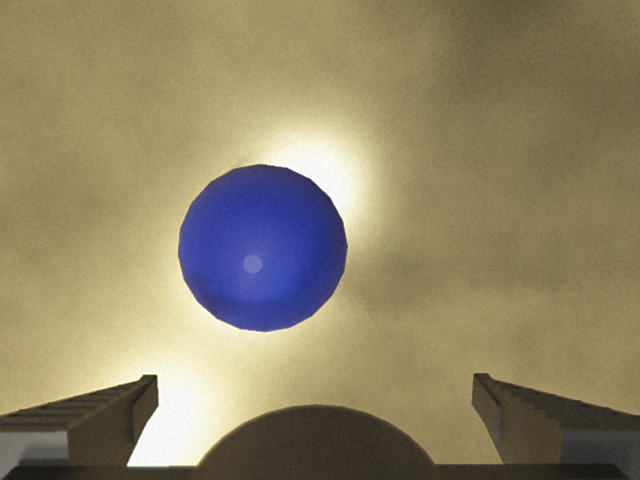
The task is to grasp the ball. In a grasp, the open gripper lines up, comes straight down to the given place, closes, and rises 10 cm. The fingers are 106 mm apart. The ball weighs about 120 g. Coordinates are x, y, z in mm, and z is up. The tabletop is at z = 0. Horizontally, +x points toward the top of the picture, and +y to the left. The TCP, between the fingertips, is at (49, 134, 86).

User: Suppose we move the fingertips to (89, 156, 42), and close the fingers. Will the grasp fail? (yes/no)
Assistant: no
